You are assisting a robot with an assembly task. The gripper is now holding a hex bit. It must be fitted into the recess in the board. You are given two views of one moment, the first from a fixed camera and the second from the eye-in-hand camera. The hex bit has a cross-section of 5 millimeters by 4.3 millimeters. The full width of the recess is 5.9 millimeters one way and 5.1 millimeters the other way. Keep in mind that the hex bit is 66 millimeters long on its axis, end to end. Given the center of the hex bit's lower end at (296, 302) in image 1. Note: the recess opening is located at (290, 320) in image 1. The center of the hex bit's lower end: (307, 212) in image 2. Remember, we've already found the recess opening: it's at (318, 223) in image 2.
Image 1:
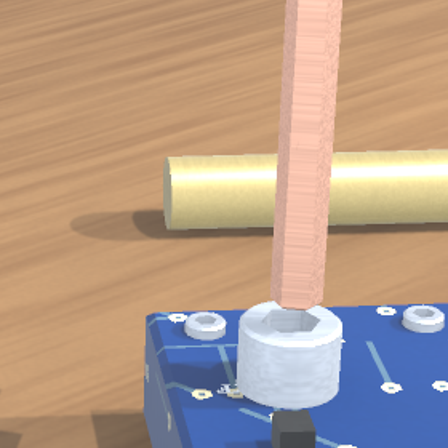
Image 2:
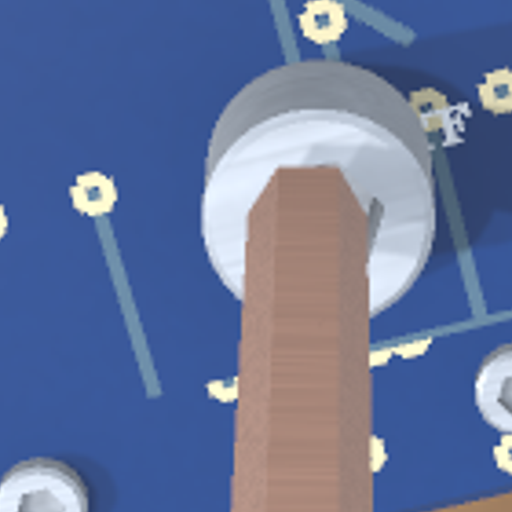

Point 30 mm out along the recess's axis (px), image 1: (308, 25)
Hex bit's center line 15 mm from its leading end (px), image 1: (304, 154)
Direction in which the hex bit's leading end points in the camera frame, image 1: [0.01, 0.91, 0.40]
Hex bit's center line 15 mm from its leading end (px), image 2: (304, 357)
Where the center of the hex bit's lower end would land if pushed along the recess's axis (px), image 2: (307, 190)
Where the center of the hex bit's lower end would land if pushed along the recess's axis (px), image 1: (294, 327)

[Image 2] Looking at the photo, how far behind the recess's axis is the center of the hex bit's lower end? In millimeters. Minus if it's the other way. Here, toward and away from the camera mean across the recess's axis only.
-1.5

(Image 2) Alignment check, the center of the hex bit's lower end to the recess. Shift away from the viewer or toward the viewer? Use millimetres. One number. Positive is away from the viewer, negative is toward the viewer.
1.5

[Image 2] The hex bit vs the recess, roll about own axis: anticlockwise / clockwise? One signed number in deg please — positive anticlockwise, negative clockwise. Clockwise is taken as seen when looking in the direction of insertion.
-16

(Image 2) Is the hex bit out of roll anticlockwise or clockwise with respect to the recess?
Clockwise

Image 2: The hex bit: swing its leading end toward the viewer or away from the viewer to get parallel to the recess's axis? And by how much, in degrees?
2 degrees away

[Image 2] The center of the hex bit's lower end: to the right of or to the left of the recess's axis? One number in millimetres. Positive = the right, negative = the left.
-0.5

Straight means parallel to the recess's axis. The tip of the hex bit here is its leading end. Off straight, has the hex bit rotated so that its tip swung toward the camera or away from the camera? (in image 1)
Toward the camera

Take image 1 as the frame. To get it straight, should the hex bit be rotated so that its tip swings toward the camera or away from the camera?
Away from the camera
